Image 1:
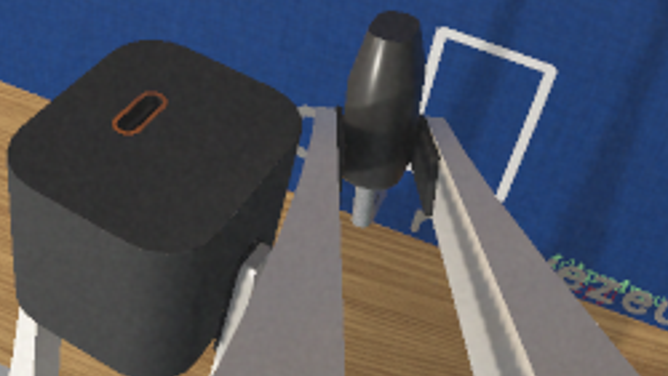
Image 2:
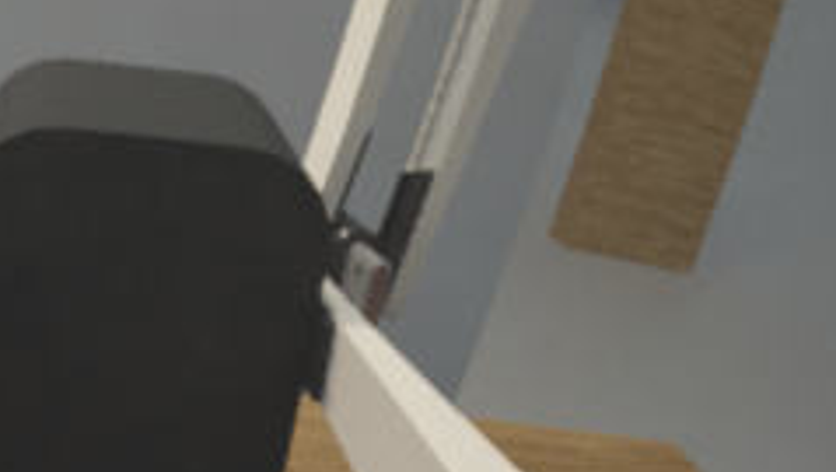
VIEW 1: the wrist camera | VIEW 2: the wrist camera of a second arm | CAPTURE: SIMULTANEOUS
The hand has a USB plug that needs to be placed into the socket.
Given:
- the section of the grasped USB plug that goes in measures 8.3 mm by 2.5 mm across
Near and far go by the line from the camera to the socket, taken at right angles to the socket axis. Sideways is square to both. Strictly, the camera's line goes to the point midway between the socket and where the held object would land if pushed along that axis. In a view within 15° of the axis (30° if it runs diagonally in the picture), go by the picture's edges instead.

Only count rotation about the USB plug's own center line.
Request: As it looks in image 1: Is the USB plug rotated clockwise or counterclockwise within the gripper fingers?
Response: clockwise
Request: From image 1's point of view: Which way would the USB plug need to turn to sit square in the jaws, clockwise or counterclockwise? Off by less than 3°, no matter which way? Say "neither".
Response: counterclockwise
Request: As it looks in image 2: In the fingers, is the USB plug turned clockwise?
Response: no
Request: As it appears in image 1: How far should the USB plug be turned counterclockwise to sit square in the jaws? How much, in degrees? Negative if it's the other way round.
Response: 18
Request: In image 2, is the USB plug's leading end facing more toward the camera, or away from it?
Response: toward
